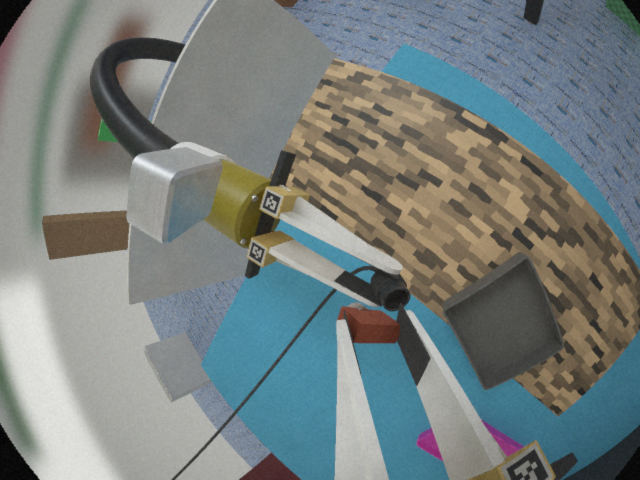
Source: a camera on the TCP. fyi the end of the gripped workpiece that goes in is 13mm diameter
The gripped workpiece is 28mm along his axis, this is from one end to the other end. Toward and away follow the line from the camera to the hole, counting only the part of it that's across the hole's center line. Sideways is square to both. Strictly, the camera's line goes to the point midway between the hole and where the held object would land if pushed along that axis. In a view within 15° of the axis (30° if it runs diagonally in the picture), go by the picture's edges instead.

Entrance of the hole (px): [396, 300]
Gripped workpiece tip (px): [353, 311]
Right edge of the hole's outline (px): [407, 294]
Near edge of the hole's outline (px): [393, 291]
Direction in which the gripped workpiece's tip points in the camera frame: [-0.36, -0.13, 0.92]
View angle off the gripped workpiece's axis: 38°
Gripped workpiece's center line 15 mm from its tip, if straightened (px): [358, 329]
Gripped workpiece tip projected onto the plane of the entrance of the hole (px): [352, 309]
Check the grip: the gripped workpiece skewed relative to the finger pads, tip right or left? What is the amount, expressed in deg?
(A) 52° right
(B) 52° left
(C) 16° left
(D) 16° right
C
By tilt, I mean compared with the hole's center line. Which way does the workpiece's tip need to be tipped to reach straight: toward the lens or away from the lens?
Toward the lens, by 6°.
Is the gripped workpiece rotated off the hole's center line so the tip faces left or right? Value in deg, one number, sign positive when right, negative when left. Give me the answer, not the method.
-19
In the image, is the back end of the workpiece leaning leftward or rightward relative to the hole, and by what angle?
Rightward, 19°
